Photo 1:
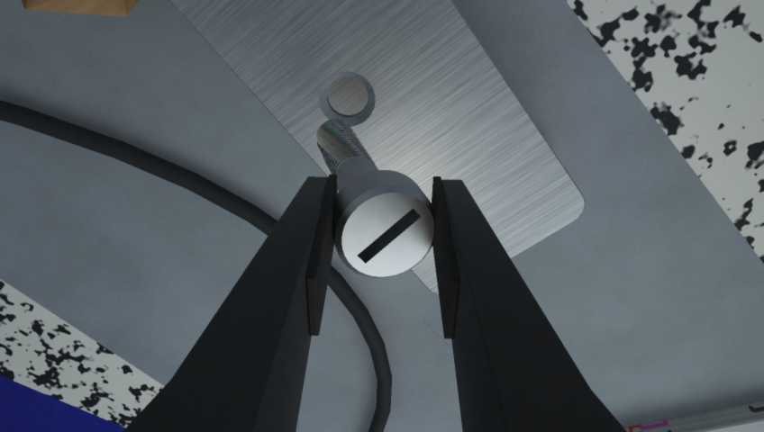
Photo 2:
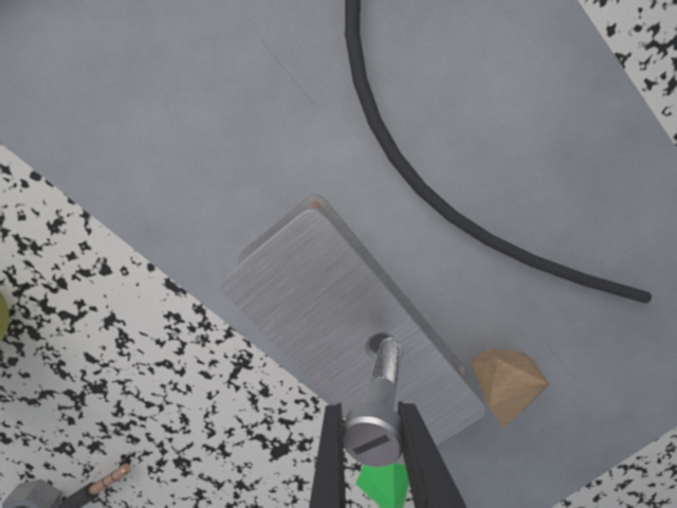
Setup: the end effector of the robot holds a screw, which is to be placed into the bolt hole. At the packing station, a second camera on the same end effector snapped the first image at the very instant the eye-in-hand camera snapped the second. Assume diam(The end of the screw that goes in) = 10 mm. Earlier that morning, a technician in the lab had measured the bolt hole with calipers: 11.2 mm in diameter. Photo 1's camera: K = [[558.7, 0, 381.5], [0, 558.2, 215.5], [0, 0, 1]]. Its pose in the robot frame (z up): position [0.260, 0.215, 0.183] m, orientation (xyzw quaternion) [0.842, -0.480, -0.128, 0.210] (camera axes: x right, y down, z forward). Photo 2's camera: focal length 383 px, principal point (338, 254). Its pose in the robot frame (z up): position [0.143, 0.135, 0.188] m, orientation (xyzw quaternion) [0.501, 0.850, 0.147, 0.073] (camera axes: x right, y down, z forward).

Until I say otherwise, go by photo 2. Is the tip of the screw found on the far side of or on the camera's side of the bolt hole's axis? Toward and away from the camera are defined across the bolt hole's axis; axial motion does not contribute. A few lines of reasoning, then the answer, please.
Photo 2: tip at (391, 347), bolt hole at (381, 347)
Photo 1: tip at (334, 136), bolt hole at (347, 99)
Let g be the gap along the axis, d the offset away from photo 2's camera, and s the offset to the right in photo 2
s ≈ 4.1 mm
In photo 2 it looks 1.0 mm out along the axis: 0.55 g + 0.84 d - 0.02 s = 1.0
In photo 1 it looks 9.9 mm out along the axis: 0.3 g - 0.84 d + 0.45 s = 9.9
Solving: g = 10.7 mm, d = -5.8 mm
Answer: camera's side

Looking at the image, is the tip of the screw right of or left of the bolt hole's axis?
right
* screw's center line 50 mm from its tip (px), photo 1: (384, 227)
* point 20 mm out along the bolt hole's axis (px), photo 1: (341, 124)
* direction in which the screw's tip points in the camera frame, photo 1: [-0.25, -0.45, 0.85]
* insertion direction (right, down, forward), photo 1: [0.01, -0.48, 0.88]
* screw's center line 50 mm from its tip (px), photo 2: (372, 437)
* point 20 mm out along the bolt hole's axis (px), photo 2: (388, 374)
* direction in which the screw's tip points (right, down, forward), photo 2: [0.24, -0.33, 0.91]
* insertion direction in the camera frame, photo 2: [-0.02, -0.32, 0.95]
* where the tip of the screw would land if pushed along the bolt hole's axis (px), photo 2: (387, 334)
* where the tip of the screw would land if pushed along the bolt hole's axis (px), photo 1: (338, 122)

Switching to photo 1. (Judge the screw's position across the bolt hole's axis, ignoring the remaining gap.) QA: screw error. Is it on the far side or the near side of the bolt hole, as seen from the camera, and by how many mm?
Far side, 7.0 mm

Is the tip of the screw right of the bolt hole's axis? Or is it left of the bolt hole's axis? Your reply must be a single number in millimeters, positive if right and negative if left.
-0.9

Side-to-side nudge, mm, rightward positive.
0.9 mm
